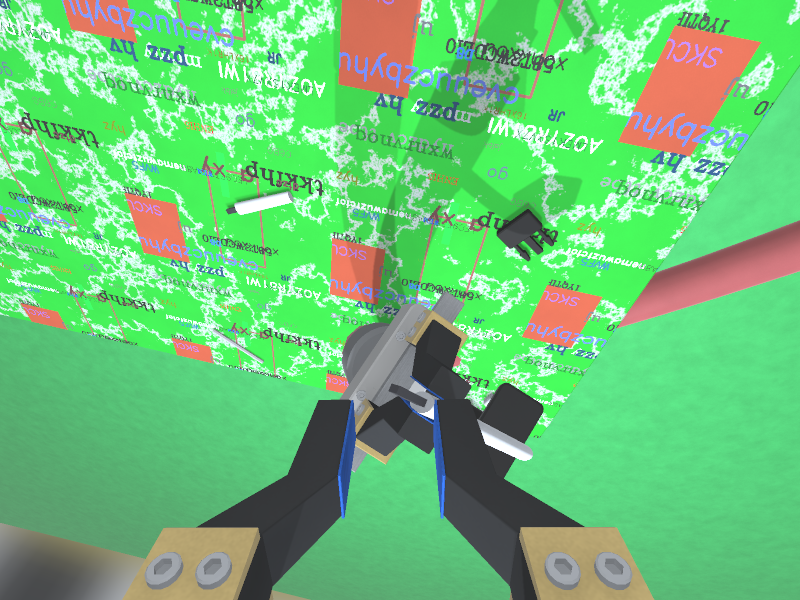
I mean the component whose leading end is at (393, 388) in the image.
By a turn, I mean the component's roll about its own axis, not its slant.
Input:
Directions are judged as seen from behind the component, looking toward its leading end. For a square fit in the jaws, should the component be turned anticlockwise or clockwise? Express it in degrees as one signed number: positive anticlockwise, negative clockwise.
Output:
12
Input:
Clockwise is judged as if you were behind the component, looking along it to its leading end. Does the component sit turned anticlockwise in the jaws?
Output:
no
